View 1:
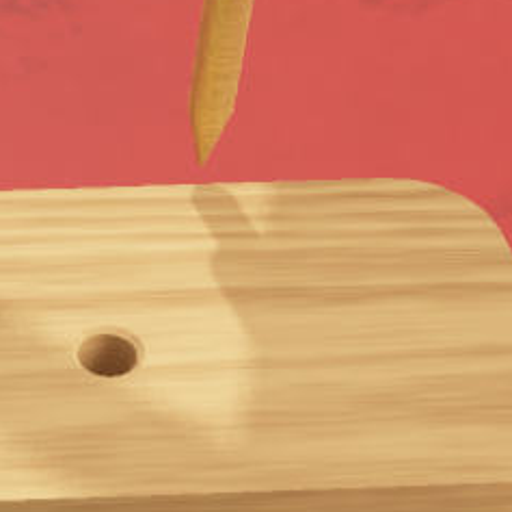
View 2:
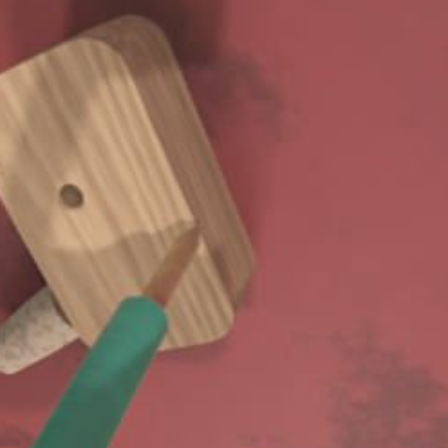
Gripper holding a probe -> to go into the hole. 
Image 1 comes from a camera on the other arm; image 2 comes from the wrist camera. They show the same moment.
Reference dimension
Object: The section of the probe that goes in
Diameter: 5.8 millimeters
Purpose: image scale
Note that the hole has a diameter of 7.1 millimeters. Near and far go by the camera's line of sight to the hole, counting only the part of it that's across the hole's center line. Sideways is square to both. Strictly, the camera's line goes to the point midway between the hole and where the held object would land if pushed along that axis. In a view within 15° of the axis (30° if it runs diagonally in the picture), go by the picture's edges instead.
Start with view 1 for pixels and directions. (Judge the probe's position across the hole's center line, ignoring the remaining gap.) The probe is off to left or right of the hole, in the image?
Right
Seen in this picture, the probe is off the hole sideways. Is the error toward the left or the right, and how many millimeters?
Toward the right, 8.0 mm
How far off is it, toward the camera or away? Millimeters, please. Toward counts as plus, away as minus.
-35.2 mm
